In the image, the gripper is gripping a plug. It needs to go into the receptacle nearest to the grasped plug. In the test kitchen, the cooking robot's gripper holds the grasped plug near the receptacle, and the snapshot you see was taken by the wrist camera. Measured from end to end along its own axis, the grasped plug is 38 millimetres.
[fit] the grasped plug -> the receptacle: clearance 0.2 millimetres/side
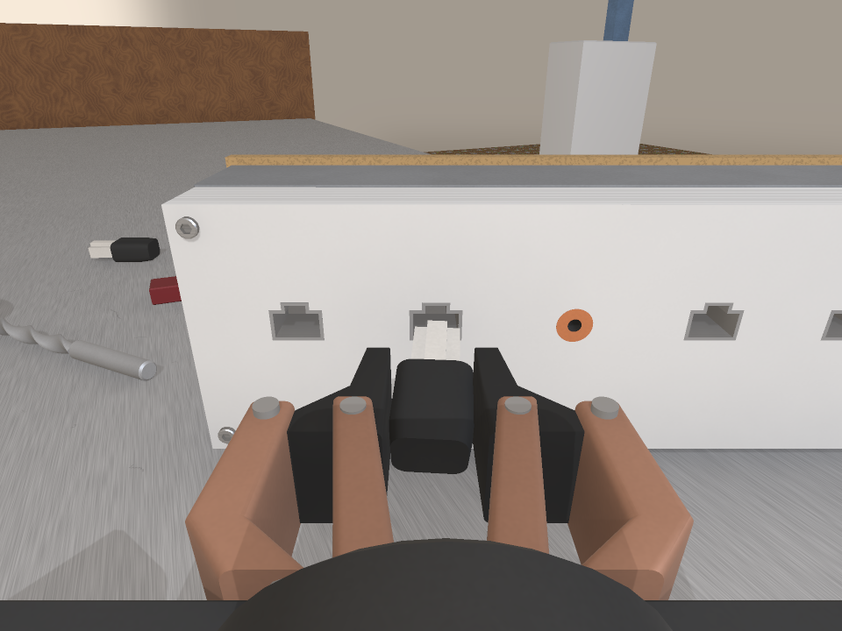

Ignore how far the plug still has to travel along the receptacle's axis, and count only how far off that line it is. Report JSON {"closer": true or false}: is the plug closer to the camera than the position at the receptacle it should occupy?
{"closer": false}
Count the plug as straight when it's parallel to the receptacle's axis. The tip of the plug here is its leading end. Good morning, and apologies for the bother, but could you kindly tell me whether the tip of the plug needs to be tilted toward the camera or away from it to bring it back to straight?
Away
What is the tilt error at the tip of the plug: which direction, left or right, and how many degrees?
Right, 5°
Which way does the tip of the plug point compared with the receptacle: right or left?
Right
